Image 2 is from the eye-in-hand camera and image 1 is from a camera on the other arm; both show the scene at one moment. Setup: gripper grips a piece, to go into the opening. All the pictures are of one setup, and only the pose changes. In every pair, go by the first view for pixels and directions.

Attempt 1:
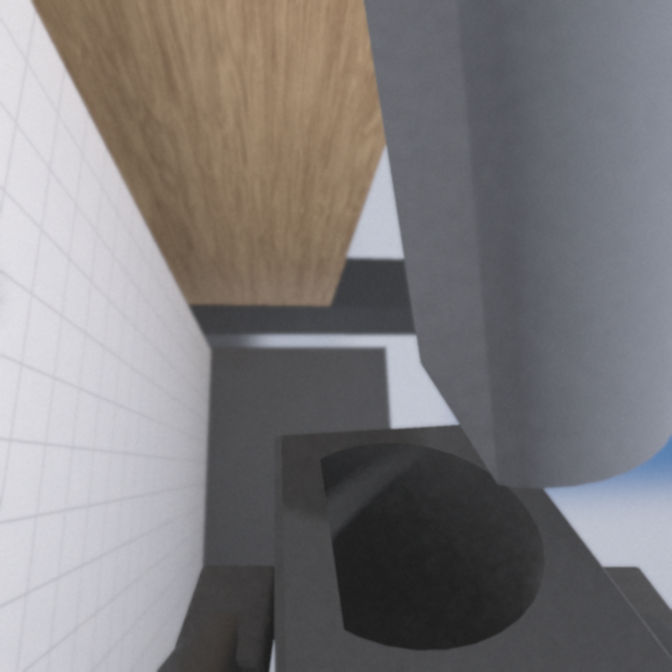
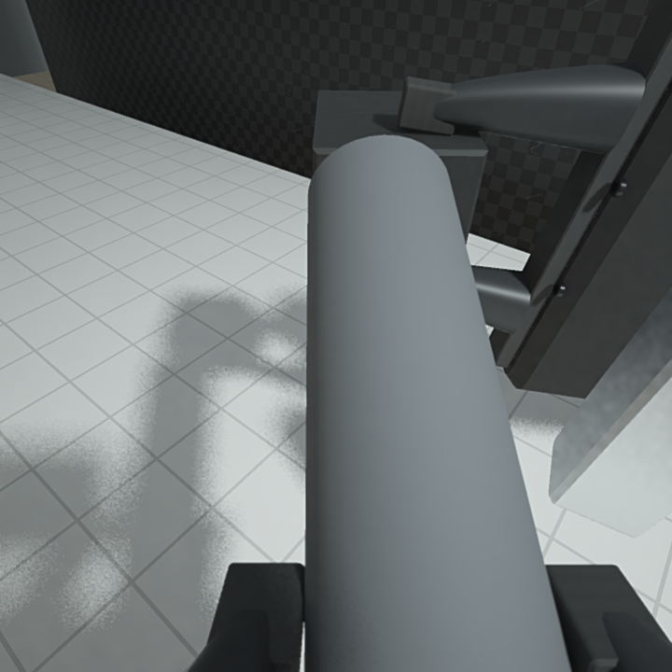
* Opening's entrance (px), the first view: (403, 520)
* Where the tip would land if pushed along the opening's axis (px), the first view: (505, 481)

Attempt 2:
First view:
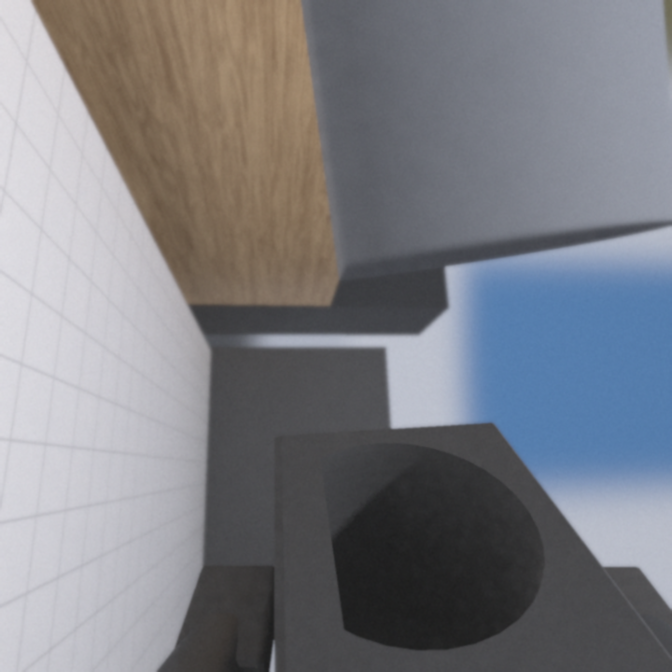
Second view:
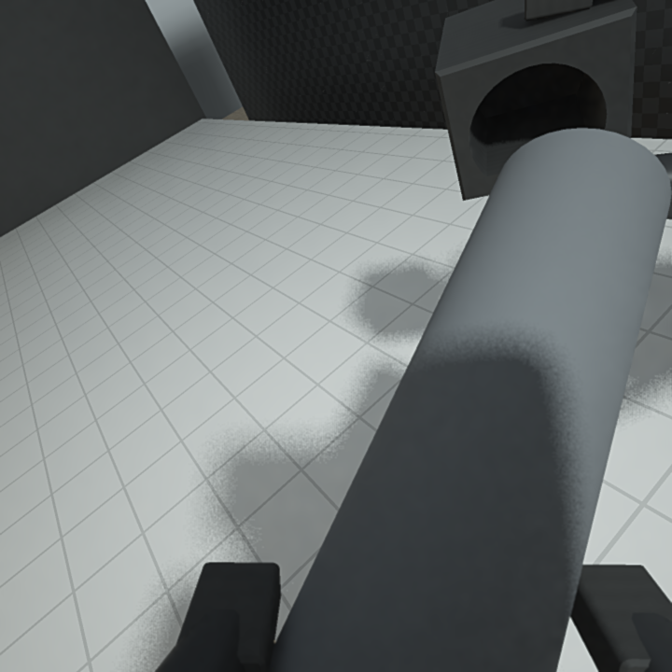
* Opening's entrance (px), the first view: (403, 520)
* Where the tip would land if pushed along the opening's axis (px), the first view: (418, 558)

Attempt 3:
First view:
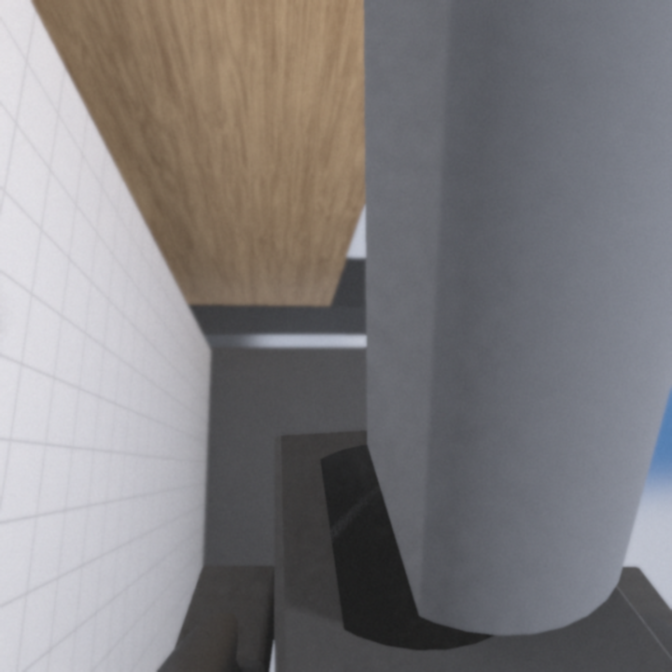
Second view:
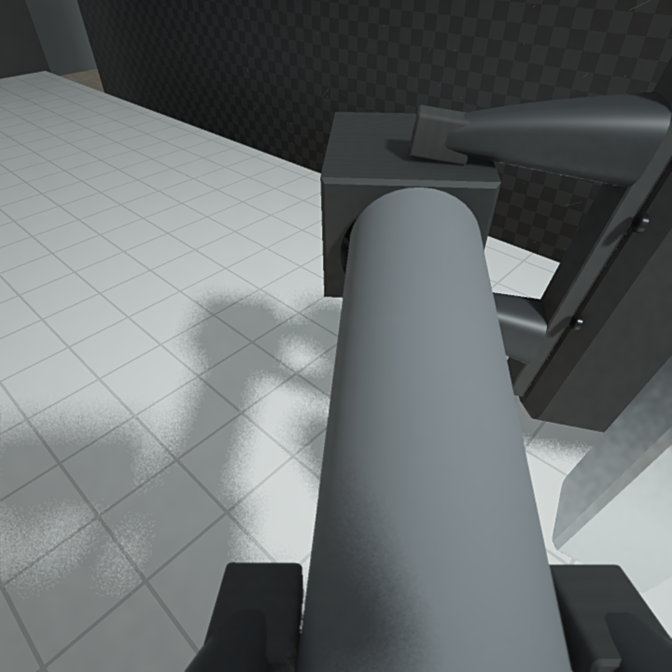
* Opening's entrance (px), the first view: (403, 520)
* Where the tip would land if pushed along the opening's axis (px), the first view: (460, 532)

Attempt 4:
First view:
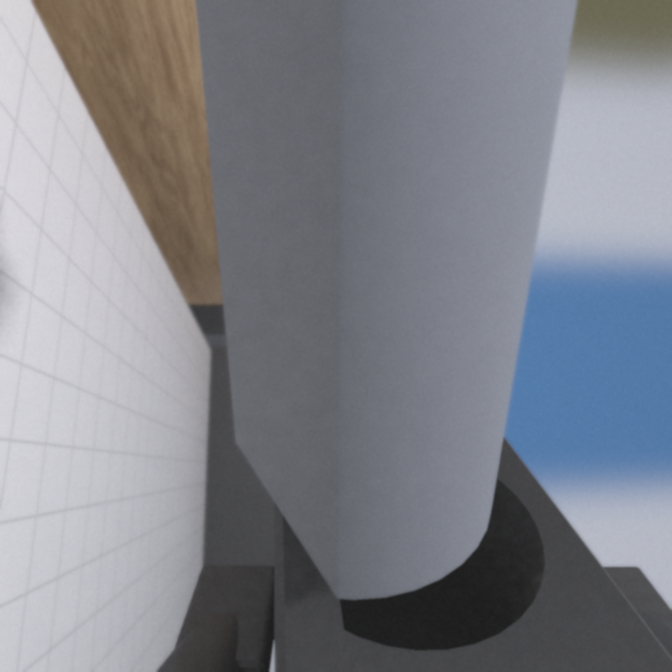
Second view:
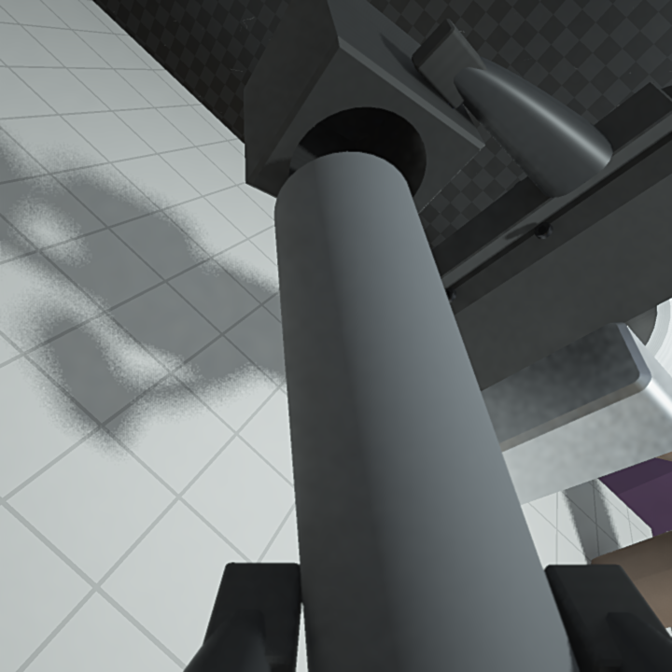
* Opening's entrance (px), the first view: (403, 520)
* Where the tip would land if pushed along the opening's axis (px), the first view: (347, 522)

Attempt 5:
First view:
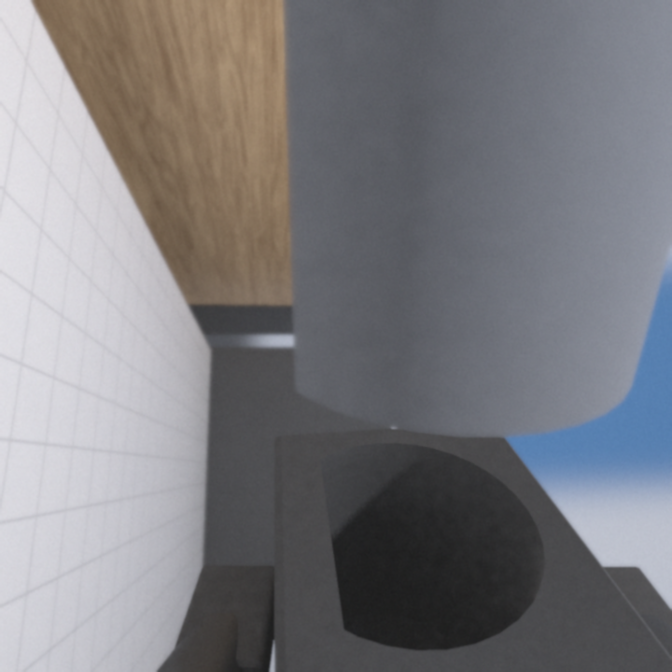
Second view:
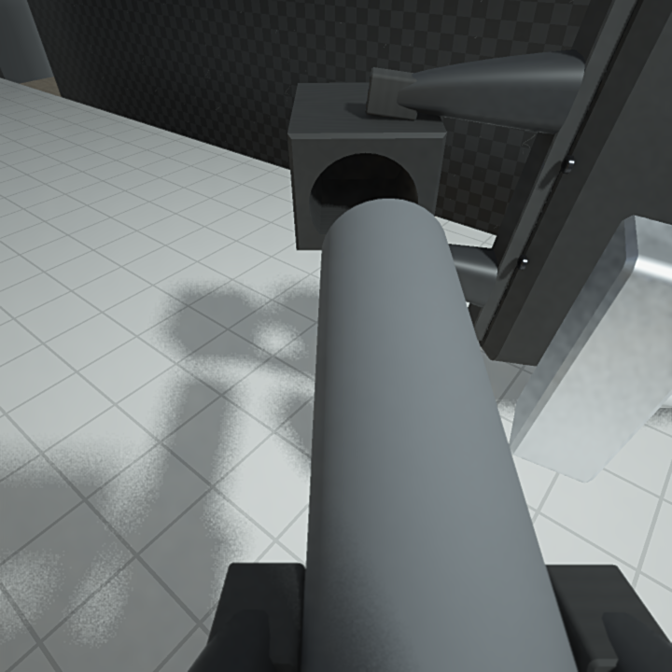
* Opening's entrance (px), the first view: (403, 520)
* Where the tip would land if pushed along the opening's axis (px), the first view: (415, 548)
